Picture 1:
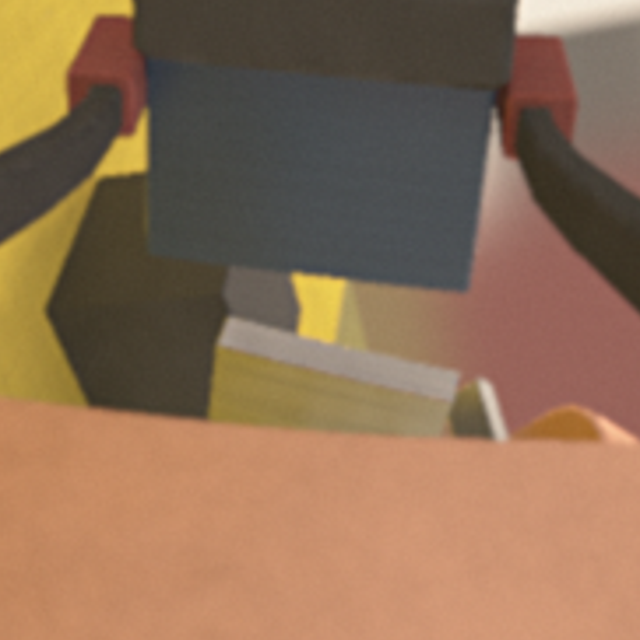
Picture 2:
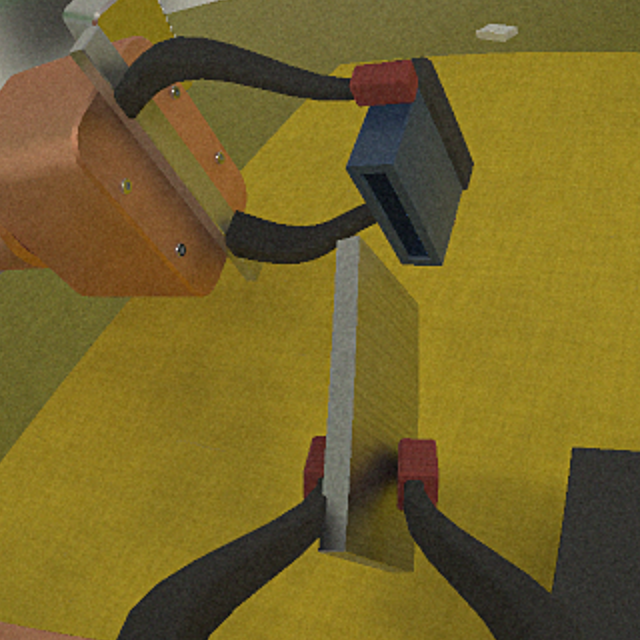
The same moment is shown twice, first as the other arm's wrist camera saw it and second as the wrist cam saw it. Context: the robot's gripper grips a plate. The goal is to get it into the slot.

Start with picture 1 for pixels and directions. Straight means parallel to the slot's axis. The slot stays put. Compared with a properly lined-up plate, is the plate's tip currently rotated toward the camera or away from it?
The tip is rotated 14.4° toward the camera.
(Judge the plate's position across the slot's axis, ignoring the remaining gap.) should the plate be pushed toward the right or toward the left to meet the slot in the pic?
toward the left
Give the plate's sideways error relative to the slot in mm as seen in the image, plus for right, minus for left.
+4.8 mm
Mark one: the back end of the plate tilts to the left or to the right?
left
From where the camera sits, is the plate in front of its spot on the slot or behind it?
behind
